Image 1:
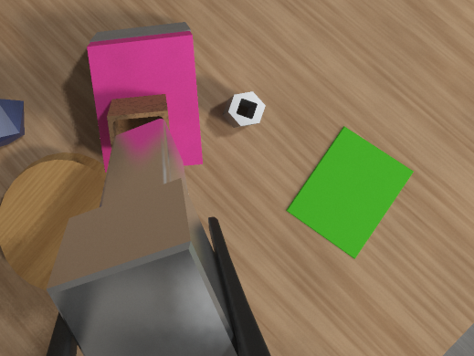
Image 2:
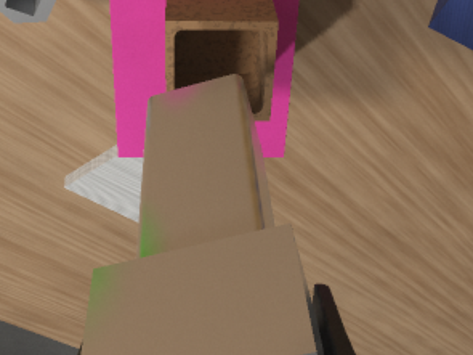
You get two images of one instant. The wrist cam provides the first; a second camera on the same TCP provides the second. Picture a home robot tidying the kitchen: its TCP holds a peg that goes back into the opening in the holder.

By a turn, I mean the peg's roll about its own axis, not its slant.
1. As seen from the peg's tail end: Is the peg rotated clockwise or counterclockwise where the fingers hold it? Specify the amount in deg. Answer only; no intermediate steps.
counterclockwise, 17 degrees
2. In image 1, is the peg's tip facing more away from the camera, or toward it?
away
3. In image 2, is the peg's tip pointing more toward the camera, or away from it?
away
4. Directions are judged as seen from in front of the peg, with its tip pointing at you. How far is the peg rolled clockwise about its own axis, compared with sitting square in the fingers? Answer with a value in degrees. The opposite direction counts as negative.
17
